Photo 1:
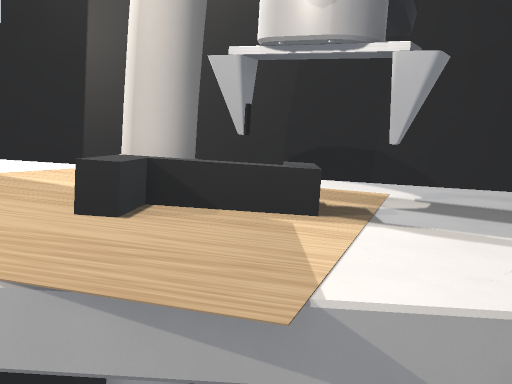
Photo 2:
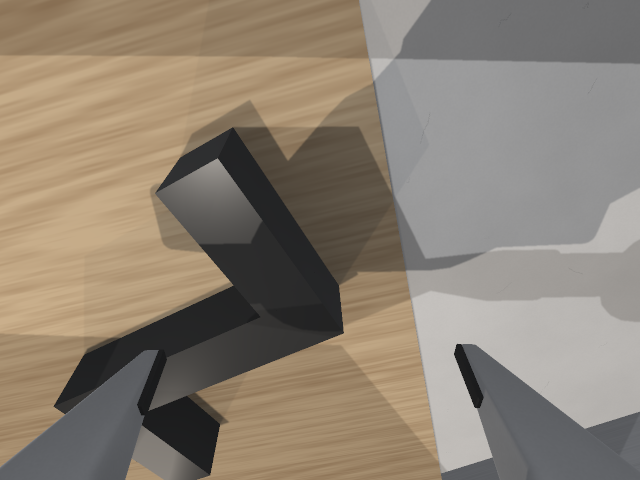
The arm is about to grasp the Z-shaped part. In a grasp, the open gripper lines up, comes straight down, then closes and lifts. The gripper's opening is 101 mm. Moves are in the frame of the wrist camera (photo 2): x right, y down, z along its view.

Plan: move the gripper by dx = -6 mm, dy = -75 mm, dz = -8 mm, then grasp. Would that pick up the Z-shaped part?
No
